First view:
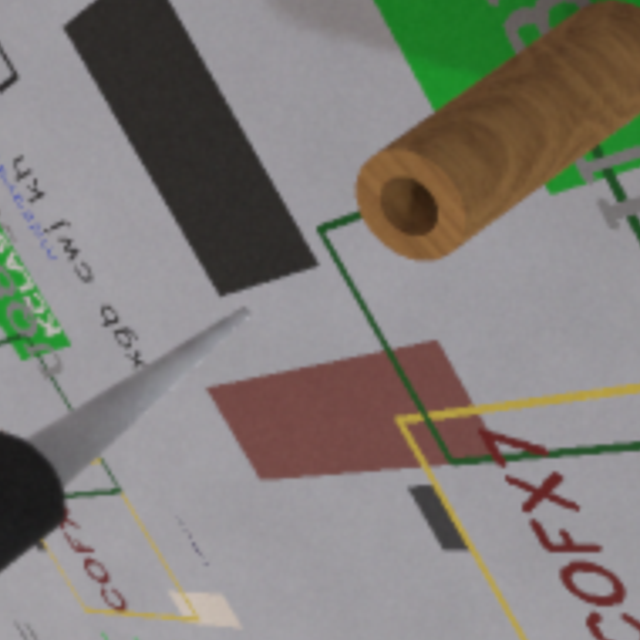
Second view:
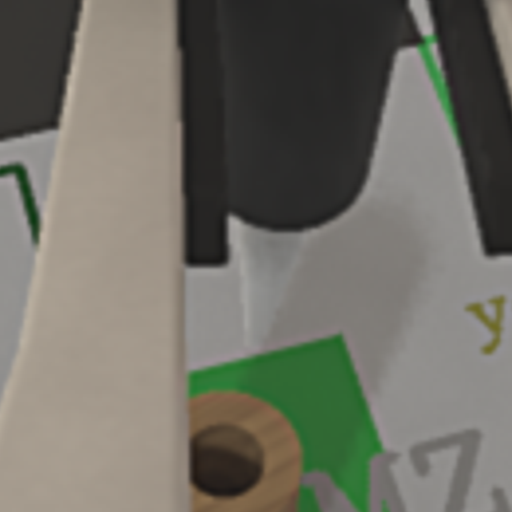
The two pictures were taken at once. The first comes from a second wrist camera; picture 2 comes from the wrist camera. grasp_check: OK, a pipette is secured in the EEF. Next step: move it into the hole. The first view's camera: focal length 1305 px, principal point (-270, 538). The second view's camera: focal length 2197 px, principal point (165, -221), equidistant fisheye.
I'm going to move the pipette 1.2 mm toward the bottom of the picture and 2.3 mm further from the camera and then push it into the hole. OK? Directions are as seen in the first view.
No. Tilt the pipette's tail end 5° further from the camera, pivoting on its tip. Then make that move, and slide it straight in.
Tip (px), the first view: (245, 312)
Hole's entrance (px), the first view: (408, 206)
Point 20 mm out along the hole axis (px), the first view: (297, 286)
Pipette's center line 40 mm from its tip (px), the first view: (12, 488)
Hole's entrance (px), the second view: (224, 460)
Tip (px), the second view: (254, 342)
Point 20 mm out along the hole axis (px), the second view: (228, 375)
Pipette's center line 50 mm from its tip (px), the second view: (295, 79)
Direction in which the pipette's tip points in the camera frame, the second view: [-0.02, 0.60, 0.80]
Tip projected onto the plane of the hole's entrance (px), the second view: (245, 473)
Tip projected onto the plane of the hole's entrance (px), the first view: (413, 190)
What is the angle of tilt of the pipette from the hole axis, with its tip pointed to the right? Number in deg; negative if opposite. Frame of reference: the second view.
-2
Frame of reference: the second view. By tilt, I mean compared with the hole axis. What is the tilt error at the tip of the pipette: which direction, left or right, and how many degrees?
Left, 2°
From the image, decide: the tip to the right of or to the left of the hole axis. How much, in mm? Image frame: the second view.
Right, 2.3 mm
